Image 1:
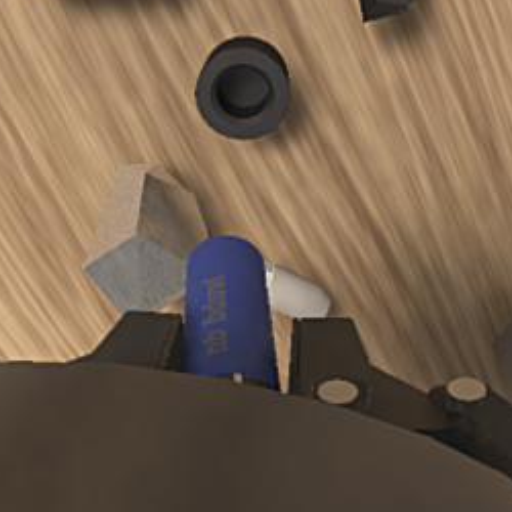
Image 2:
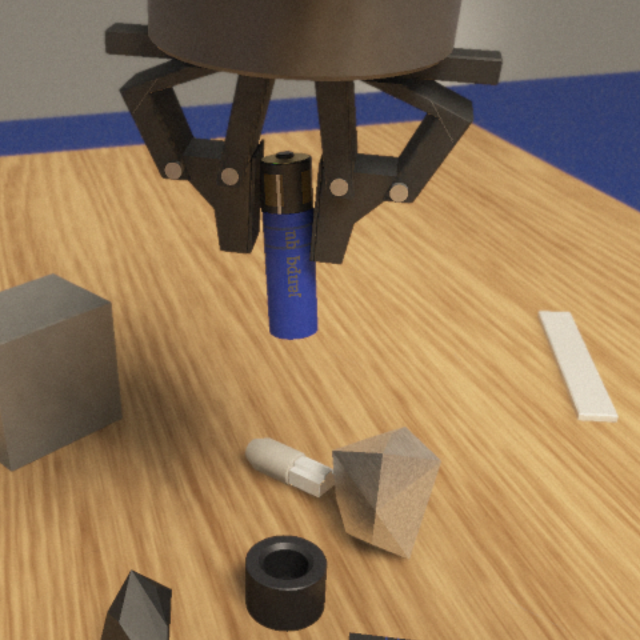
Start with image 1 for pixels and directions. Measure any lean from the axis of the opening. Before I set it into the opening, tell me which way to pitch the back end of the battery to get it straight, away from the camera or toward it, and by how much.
Toward the camera by 3°
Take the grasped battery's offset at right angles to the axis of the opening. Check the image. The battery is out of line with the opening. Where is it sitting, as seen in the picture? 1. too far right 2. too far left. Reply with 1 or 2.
1
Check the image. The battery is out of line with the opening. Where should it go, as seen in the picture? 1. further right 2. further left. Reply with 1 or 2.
2
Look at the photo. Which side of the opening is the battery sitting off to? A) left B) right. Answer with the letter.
B
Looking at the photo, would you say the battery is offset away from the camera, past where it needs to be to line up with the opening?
Yes
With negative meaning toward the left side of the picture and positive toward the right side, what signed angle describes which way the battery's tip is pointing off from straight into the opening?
-5°
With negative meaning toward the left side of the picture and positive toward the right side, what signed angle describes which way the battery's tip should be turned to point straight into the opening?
+5°
